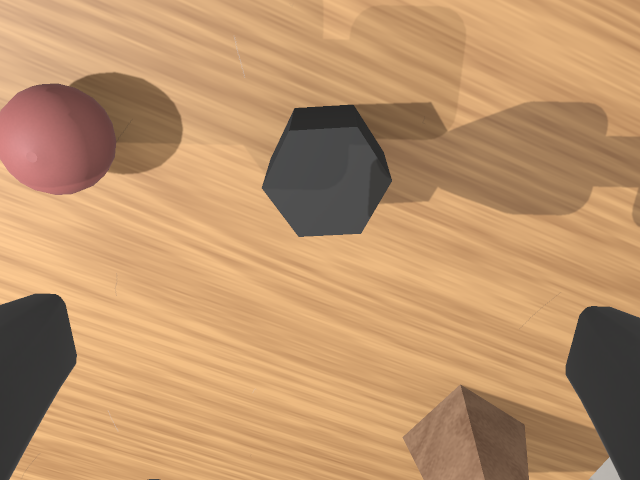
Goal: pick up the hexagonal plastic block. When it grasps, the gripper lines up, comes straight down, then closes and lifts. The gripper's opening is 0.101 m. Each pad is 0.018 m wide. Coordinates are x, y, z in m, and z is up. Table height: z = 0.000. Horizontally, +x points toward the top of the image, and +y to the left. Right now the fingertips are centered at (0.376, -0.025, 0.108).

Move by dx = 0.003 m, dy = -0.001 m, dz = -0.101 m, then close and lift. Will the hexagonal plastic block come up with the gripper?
Yes

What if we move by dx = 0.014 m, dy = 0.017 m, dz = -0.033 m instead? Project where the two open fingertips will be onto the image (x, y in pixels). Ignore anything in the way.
(48, 203) and (461, 212)

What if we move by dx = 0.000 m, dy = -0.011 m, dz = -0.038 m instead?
(173, 245) and (558, 253)
